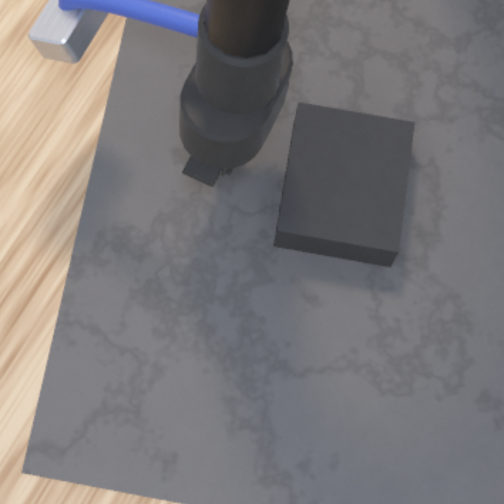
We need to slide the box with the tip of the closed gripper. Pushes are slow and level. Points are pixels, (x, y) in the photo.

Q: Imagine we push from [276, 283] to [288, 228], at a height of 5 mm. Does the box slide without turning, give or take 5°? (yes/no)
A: no
